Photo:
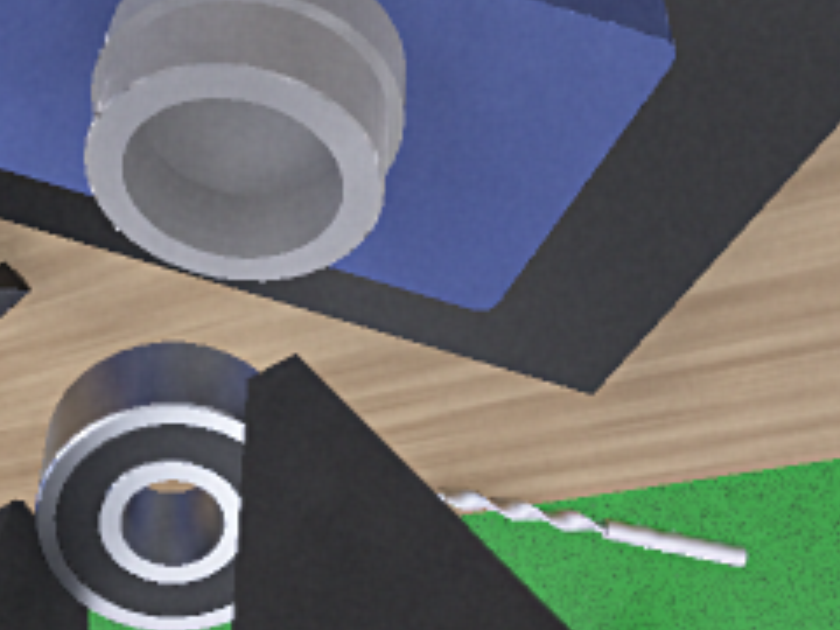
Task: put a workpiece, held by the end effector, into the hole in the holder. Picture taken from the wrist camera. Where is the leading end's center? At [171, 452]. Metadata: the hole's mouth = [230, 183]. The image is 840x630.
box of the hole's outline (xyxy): [122, 98, 343, 258]
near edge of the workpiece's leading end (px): [186, 342]
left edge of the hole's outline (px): [122, 161]
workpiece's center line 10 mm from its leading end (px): [172, 511]
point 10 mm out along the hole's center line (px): [219, 240]
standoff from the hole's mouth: 35 mm
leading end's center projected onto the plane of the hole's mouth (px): [217, 224]
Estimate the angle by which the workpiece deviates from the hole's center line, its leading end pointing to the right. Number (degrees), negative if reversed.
-7
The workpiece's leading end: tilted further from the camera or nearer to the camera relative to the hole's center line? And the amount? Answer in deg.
24° further
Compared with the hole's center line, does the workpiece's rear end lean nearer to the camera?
yes
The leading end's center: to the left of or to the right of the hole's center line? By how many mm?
1 mm left
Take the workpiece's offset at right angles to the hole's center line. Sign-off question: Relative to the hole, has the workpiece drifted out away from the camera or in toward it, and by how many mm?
Out away from the camera, 8 mm
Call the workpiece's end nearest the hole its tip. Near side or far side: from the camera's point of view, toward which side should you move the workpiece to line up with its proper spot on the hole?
Near side
